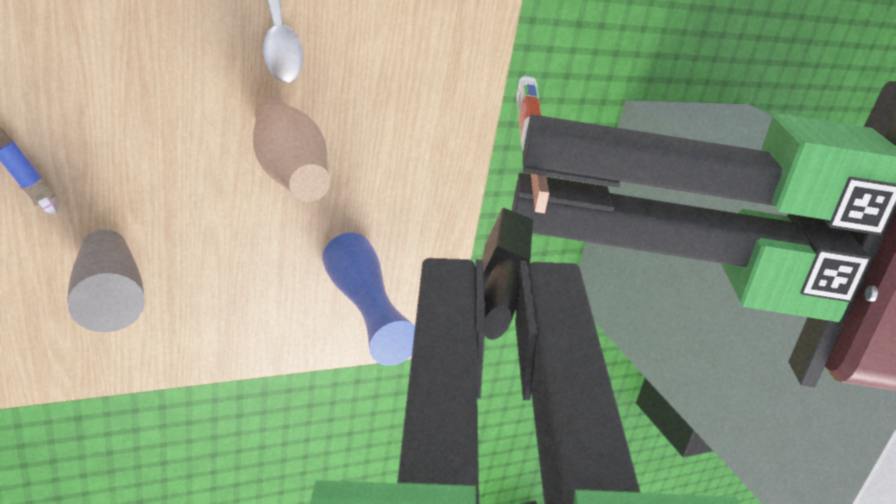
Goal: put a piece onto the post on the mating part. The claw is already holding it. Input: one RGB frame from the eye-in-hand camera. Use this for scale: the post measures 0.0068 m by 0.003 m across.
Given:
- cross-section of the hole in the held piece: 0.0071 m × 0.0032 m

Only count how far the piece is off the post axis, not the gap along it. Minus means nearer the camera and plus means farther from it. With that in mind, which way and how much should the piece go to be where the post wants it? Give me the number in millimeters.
+2.5 mm
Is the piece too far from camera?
No
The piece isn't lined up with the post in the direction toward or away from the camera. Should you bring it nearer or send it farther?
Farther
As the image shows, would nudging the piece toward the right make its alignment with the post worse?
No
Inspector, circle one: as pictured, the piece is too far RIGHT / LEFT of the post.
Left
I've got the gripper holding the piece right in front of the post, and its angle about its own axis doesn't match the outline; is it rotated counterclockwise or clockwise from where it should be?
It's rotated 13° clockwise from where it should be.
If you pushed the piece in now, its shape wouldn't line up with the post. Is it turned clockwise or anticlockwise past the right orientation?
It's turned clockwise past it.
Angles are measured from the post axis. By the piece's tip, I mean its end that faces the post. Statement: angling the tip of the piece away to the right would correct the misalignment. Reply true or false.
false
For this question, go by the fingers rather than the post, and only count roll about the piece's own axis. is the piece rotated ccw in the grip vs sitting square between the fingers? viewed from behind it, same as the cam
no
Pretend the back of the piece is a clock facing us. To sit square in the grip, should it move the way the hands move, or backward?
It should move backward, 19°.
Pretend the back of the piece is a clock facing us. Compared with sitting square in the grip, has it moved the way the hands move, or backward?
It has moved the way the hands move, 19°.
